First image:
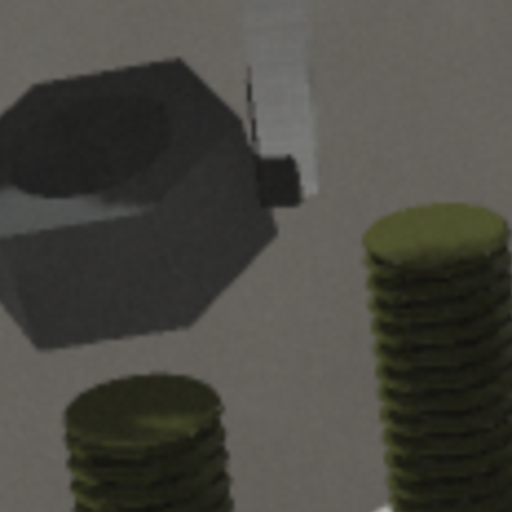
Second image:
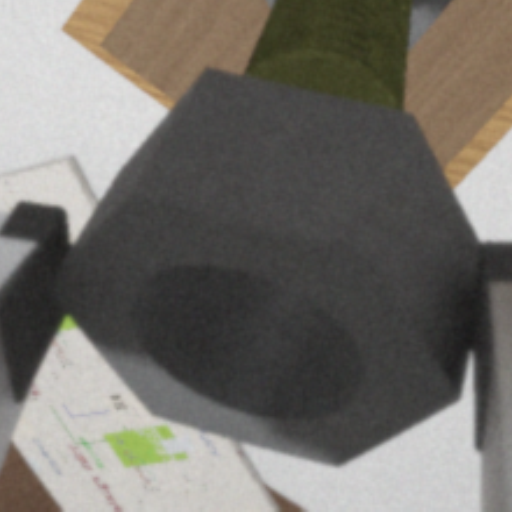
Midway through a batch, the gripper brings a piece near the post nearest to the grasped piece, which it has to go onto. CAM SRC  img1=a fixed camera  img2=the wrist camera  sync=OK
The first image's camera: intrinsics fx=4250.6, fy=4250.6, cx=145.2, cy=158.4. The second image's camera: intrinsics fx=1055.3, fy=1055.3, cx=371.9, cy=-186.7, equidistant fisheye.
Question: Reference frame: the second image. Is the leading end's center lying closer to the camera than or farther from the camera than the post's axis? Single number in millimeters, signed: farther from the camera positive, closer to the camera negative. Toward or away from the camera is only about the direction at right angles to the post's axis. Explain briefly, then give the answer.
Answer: The second image: leading end at x=299, y=214, post at x=313, y=131
The first image: leading end at x=130, y=260, post at x=141, y=404
Let g be the gap along the axis, d the offset away from the second image's camera, and s the offset to the right in the second image
s ≈ 0.6 mm
In the second image it looks 8.2 mm out along the axis: 0.48 g + 0.88 d = 8.2
In the first image it looks 17.2 mm out along the axis: 0.92 g - 0.38 d - 0.12 s = 17.2
Solving: g = 18.5 mm, d = -0.8 mm
So: -0.8
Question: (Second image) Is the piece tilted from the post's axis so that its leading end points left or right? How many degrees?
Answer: Right, 6°
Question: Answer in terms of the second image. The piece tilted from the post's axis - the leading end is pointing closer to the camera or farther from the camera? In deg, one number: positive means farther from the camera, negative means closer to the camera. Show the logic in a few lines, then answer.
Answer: If it were straight, the piece would be seen about 33° from end-on
It's seen about 48° from end-on
Its rear end leans 48 - 33 = 15° farther from the camera, so its leading end points closer to the camera
So: -15
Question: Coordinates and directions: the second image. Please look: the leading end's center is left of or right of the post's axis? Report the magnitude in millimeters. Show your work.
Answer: Leading end at x=299, y=214, post at x=313, y=131
Gap along the axis ≈ 18.5 mm
Pushed straight on, it lands at x=320, y=126
Its miss has a component of 5.9 px right
Scale that way ≈ 9.02 px/mm
Offset = 5.9 / 9.02 = 0.7 mm
So: Right, 0.7 mm
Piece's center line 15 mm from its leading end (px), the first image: x=95, y=159
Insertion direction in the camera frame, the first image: [0.11, 0.93, 0.35]
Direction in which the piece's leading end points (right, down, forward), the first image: [0.28, 0.81, 0.52]
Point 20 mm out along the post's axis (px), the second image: x=289, y=228
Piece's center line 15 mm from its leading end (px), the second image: x=251, y=331
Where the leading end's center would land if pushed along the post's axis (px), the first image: x=147, y=401
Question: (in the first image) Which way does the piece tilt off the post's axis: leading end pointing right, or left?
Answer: Right
